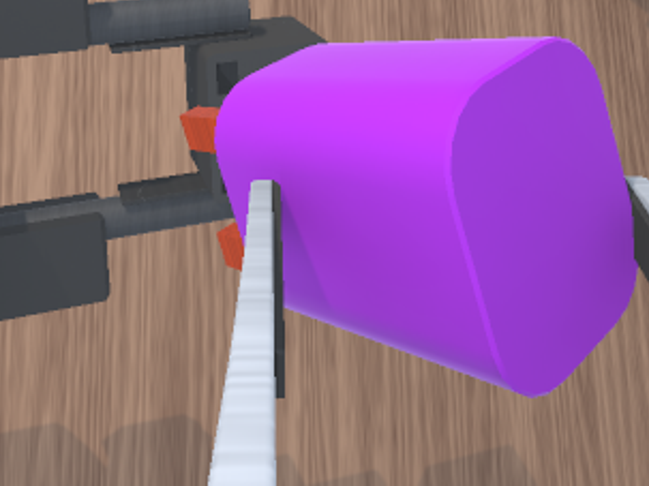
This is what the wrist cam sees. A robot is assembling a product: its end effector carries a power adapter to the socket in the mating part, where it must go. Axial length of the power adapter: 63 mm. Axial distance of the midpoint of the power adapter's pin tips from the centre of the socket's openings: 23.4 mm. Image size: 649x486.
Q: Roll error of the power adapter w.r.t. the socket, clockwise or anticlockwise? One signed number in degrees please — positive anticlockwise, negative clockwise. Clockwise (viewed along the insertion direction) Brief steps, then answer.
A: Across its leading end, its midline runs from [229, 90] to [273, 233]
Matched to the socket, that would run from [241, 85] to [262, 239]
So it's rolled about 11° anticlockwise
Final answer: 11
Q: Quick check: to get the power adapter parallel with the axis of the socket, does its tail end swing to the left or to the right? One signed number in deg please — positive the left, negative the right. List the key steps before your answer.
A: Leading end at [251, 162]
50 mm back along its center line: [468, 196]
If it were straight, that would be at [360, 317]
The difference has a component of 123.6 px to the right
At about 7.0 px/mm, that's 123.6 / 7.0 = 17.7 mm
Its tail end leans asin(17.7 / 50) = 21° that way, so its leading end points to the left
Final answer: 21
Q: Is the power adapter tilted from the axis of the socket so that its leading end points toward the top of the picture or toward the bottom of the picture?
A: Down
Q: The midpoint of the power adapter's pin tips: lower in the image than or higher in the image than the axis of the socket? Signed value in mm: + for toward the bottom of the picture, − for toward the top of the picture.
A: -2.0
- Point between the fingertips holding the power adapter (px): [445, 194]
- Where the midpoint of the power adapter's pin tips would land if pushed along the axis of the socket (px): [220, 118]
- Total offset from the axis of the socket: 11.6 mm
